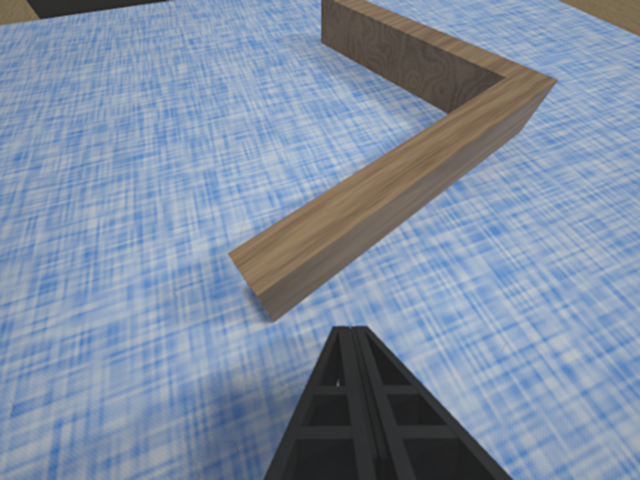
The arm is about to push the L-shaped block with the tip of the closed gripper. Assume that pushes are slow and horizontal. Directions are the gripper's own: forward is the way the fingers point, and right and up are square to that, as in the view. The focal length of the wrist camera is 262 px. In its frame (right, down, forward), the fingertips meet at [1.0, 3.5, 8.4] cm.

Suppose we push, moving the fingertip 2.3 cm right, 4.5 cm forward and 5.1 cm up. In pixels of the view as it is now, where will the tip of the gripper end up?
[391, 187]

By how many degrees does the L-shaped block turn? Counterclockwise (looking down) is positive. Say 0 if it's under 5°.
-9
